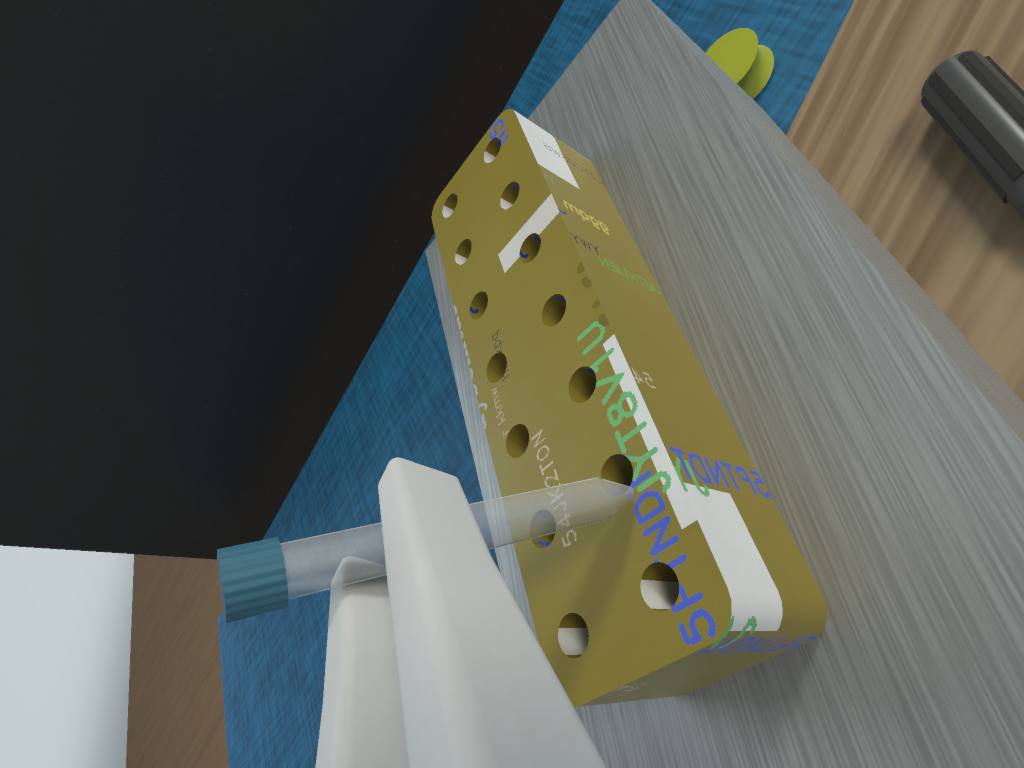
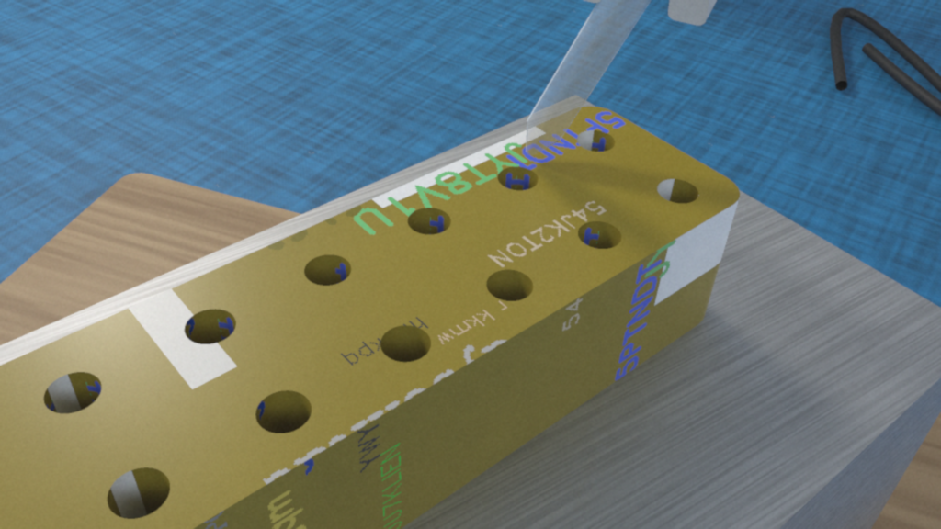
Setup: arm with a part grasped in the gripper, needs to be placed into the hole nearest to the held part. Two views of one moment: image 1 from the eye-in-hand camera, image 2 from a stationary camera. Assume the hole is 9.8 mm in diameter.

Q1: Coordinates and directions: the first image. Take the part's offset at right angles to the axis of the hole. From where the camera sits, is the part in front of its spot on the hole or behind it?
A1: in front

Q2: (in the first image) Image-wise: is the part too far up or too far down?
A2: Too far down

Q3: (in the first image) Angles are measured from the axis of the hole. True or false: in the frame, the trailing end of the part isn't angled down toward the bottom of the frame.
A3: False

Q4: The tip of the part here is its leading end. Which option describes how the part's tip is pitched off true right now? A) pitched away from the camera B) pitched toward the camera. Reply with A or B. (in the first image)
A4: B

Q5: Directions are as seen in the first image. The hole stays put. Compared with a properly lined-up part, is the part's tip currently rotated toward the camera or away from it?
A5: The tip is rotated 10° toward the camera.

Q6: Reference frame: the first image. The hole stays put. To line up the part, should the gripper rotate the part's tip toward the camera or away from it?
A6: Rotate the tip 10° away from the camera.
